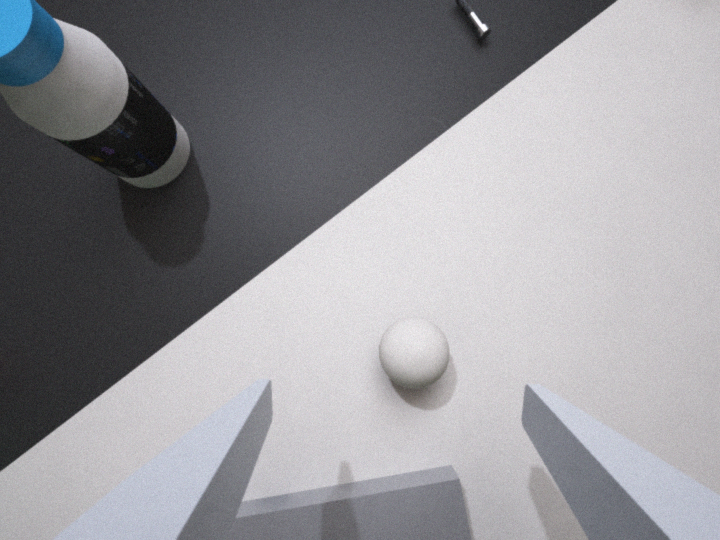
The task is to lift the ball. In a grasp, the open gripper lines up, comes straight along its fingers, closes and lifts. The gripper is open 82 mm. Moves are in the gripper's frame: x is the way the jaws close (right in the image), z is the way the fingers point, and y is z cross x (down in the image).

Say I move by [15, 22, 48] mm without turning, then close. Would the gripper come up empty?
Yes.
